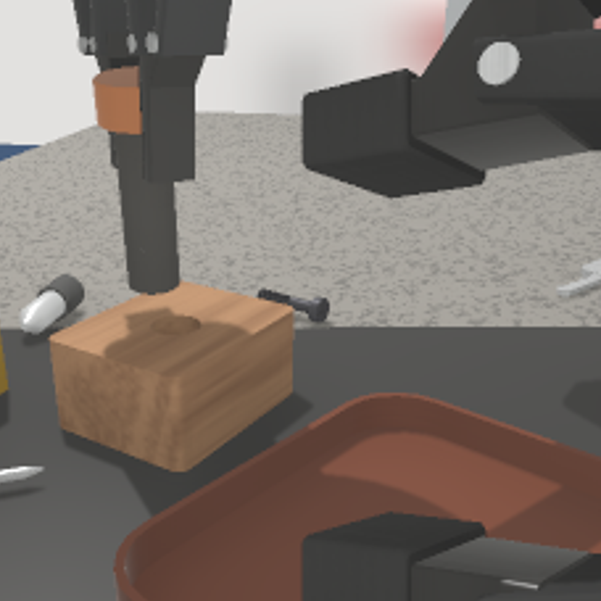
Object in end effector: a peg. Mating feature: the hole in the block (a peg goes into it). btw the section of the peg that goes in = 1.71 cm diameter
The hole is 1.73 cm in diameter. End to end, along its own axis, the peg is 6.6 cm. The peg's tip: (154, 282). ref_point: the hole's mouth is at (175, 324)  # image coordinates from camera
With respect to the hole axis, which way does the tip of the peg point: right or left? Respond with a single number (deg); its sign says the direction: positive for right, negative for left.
+1

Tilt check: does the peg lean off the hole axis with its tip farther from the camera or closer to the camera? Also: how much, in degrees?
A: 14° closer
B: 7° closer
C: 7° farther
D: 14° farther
C

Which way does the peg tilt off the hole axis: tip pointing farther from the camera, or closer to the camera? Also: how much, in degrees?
farther, 7°

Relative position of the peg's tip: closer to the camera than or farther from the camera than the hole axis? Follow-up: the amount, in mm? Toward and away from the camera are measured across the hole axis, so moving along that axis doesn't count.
Can't tell exactly from this view: probably between 6.0 mm closer and 4.0 mm farther. A closer look or another angle would help.

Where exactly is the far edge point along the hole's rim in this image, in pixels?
(175, 315)

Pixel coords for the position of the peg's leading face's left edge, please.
(128, 284)

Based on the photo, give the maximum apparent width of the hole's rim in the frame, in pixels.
51 px

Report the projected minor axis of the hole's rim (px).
20 px

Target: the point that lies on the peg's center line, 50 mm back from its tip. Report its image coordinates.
(142, 132)

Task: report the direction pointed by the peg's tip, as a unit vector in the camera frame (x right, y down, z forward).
[0.01, 0.84, 0.54]

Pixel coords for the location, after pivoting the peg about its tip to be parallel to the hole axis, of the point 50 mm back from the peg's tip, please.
(144, 127)

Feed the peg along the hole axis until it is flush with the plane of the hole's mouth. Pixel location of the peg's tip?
(156, 324)
